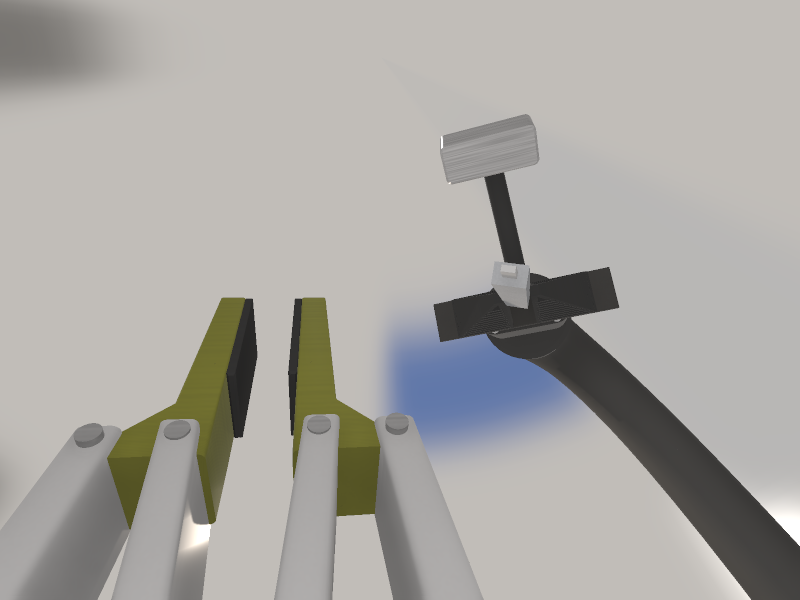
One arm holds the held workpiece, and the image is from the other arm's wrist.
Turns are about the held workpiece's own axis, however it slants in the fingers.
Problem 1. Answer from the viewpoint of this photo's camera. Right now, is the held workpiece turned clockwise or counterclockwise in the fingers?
Clockwise

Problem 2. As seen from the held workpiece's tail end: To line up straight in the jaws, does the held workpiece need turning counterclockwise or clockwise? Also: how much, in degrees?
Clockwise, 20 degrees
